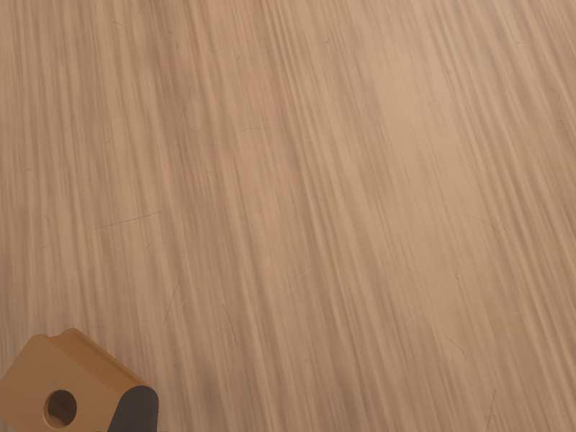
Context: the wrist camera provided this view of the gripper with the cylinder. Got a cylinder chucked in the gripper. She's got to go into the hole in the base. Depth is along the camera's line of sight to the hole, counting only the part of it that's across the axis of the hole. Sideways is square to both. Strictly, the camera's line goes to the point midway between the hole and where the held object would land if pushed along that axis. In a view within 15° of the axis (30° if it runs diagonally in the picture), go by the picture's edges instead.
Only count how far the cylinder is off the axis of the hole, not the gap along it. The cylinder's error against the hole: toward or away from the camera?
Toward
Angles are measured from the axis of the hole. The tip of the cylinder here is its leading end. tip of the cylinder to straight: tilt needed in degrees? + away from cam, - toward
-21°
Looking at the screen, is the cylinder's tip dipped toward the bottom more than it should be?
No
